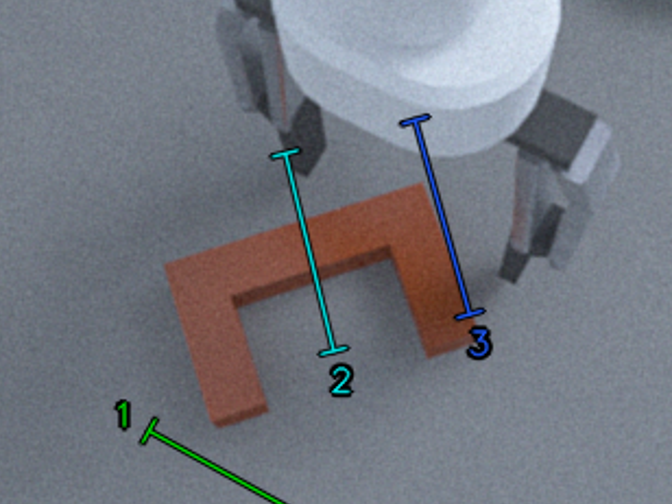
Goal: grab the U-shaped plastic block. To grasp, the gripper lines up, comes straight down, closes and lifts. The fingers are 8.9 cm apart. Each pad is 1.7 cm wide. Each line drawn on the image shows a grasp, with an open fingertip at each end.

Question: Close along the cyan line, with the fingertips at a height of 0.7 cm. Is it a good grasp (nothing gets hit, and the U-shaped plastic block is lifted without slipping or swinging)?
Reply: Yes.
